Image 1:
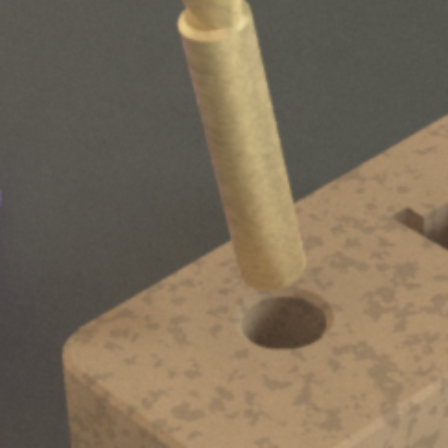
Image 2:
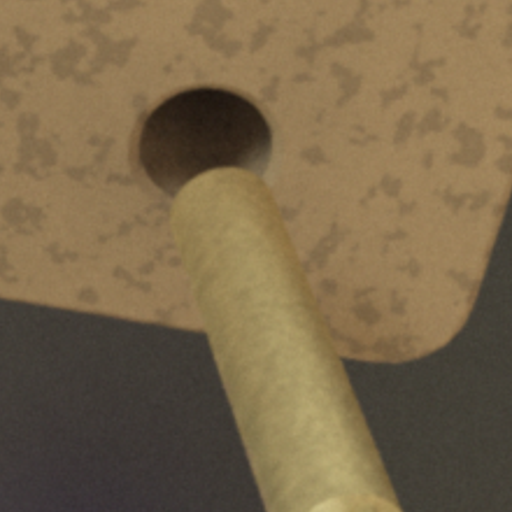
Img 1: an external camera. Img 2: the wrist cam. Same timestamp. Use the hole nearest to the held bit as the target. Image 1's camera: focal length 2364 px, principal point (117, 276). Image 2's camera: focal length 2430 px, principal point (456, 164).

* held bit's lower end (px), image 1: (273, 271)
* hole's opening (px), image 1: (283, 317)
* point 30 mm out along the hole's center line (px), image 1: (278, 149)
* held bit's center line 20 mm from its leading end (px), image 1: (249, 169)
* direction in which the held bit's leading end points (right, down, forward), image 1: [0.21, 0.70, 0.68]
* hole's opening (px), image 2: (206, 151)
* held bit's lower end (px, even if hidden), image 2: (220, 207)
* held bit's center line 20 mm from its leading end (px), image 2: (268, 335)
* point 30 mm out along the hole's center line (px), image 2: (215, 327)
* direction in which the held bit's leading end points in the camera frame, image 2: [-0.28, -0.53, 0.80]
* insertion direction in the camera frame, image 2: [-0.11, -0.49, 0.87]
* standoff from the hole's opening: 9.0 mm
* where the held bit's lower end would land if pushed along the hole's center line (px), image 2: (217, 158)
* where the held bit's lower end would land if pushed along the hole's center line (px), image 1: (275, 319)

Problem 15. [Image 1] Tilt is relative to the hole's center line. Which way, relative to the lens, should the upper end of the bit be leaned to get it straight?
Away from the lens

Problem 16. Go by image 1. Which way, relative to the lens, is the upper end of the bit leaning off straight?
Toward the lens

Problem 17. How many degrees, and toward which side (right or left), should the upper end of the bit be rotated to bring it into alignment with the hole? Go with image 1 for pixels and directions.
8° to the right

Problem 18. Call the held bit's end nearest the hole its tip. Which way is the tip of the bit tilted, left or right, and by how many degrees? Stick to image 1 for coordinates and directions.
Right, 8 degrees

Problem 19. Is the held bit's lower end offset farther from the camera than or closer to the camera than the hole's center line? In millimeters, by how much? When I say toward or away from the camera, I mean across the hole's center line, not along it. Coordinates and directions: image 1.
0.4 mm closer

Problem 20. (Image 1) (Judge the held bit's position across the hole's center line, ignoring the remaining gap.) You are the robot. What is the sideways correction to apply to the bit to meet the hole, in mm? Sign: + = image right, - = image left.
+1.2 mm

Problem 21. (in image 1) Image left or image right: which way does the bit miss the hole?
Image left

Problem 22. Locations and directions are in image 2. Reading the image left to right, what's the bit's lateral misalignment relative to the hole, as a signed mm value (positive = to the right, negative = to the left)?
+1.0 mm

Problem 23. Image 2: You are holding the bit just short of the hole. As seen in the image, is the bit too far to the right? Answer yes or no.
Yes
